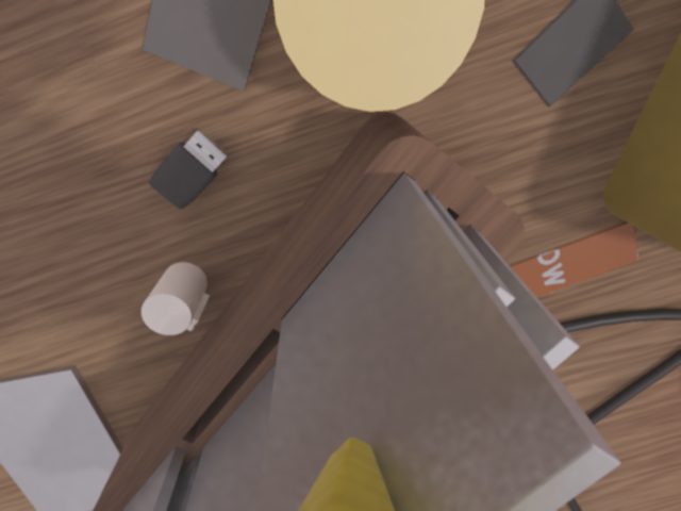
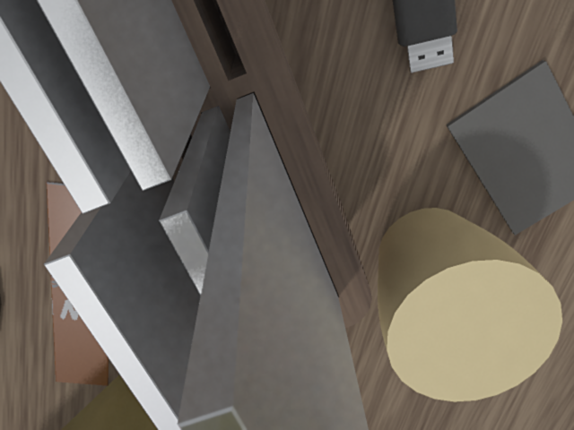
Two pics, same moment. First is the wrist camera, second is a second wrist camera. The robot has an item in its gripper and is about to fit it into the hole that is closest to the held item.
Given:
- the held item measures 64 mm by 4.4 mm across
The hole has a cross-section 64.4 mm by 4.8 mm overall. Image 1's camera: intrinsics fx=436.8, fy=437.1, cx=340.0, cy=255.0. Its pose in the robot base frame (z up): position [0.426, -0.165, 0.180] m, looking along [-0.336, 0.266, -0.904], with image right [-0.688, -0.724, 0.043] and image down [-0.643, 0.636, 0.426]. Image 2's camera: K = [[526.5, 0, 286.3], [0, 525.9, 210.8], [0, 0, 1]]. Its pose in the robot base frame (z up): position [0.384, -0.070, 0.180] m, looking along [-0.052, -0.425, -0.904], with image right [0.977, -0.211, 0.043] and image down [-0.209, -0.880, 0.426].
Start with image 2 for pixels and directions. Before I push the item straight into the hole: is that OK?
Yes. It's lined up and straight, so guide it straight in.
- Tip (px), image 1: [344, 255]
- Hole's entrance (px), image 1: [343, 254]
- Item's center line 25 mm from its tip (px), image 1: [348, 294]
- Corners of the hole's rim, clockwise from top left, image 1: [403, 171], [415, 180], [292, 326], [280, 319]
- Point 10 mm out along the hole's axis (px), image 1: [345, 268]
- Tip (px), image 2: [292, 207]
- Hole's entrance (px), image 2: [292, 207]
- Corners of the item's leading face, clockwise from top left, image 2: [236, 99], [253, 92], [338, 297], [324, 302]
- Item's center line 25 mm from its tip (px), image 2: [298, 254]
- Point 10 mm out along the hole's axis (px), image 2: [294, 223]
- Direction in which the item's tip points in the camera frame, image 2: [-0.04, -0.43, 0.90]
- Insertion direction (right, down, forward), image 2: [-0.04, -0.43, 0.90]
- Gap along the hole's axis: 0.2 mm
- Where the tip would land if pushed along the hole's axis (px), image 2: [292, 207]
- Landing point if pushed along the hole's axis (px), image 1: [344, 254]
